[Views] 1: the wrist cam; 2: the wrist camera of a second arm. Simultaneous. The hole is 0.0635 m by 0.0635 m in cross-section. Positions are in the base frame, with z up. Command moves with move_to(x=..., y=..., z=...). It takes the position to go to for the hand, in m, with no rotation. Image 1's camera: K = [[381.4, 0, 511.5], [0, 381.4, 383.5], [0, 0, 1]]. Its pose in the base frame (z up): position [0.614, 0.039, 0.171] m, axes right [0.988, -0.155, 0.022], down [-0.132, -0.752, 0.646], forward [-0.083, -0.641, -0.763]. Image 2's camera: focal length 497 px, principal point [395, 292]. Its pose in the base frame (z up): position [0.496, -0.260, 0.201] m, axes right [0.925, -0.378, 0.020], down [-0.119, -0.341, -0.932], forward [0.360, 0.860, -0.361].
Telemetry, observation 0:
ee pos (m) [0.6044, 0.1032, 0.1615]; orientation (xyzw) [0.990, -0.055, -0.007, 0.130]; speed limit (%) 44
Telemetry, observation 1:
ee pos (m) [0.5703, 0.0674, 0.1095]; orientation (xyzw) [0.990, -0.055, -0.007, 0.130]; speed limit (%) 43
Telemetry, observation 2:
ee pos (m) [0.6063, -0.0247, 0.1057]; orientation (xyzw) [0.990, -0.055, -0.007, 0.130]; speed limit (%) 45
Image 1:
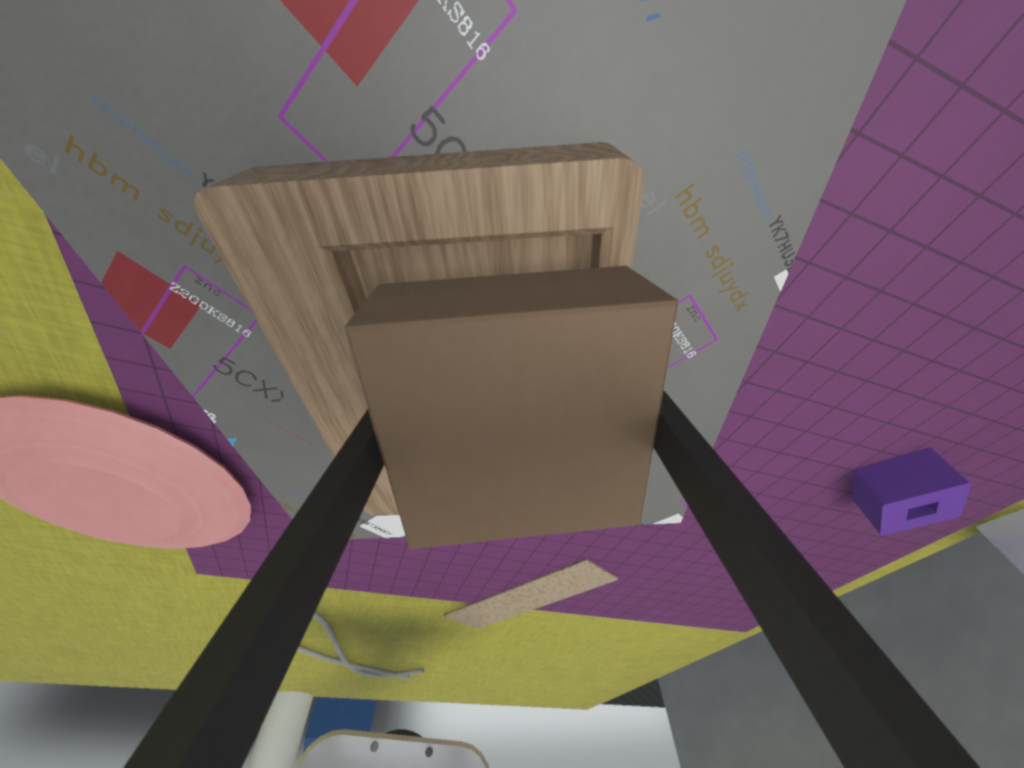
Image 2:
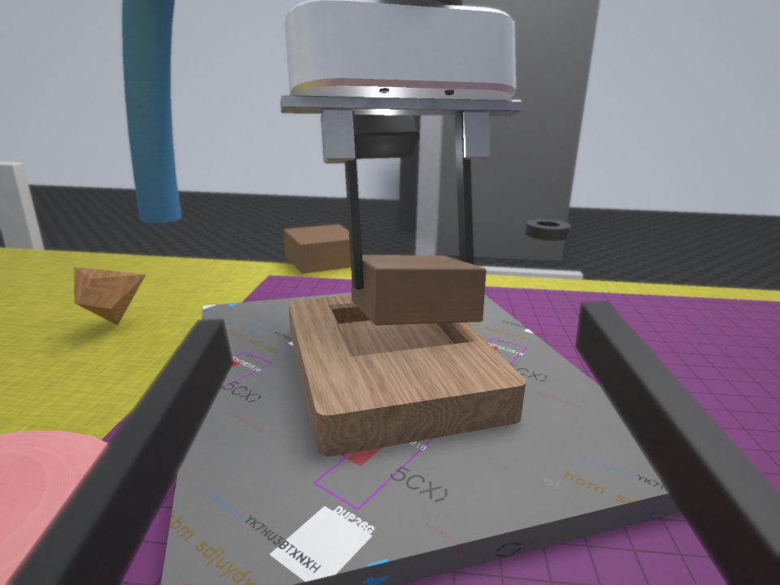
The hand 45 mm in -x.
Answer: move_to(x=0.5613, y=-0.0247, z=0.1057)

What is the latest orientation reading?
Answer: [0.990, -0.055, -0.007, 0.130]

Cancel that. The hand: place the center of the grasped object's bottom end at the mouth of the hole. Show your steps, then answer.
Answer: Now at [0.6063, -0.0247, 0.1057]
Move by [-0.0079, 0.0043, -0.0071]
x: 0.6063 - 0.0079 = 0.5984
y: -0.0247 + 0.0043 = -0.0204
z: 0.1057 - 0.0071 = 0.0986
Answer: move_to(x=0.5984, y=-0.0204, z=0.0986)
